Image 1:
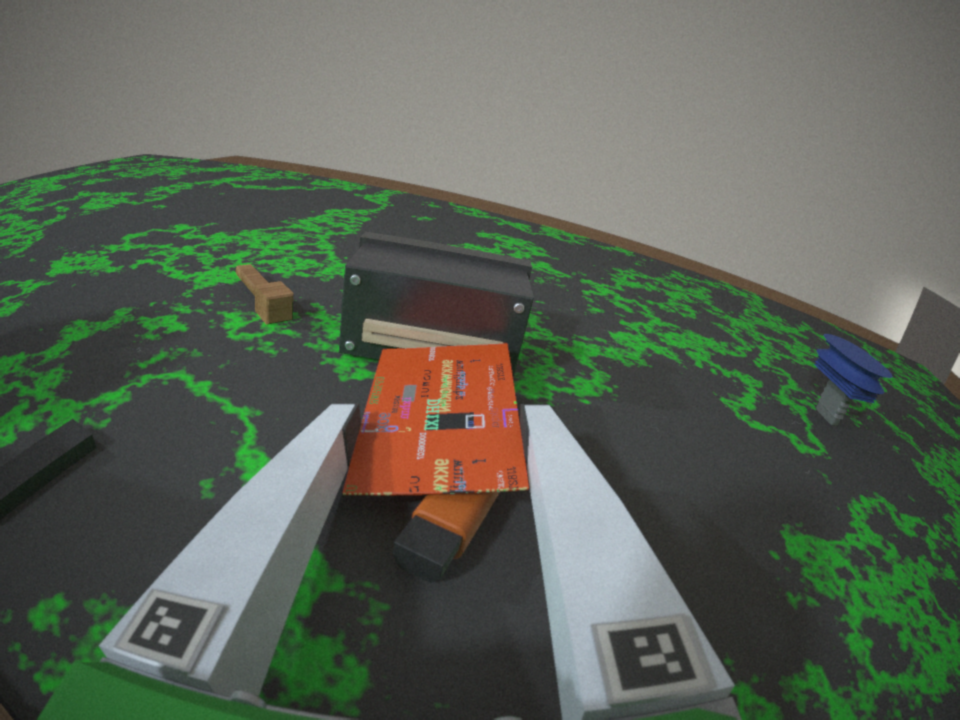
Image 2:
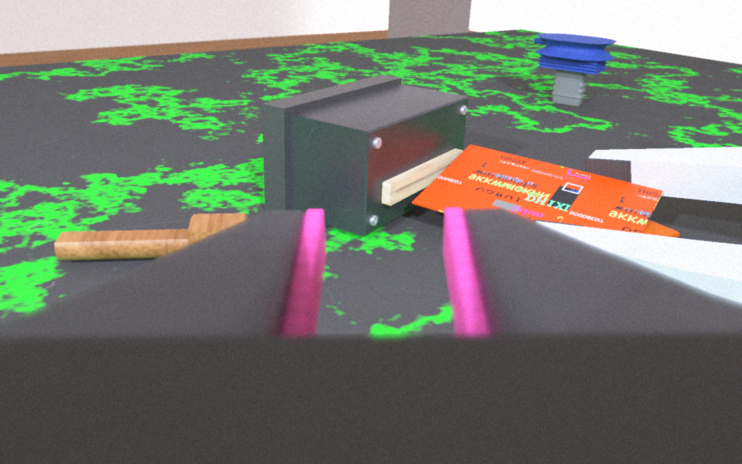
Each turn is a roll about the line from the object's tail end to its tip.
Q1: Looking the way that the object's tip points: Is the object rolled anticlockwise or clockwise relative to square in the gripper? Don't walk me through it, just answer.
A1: anticlockwise
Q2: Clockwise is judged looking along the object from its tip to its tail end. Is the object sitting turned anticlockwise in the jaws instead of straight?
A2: no
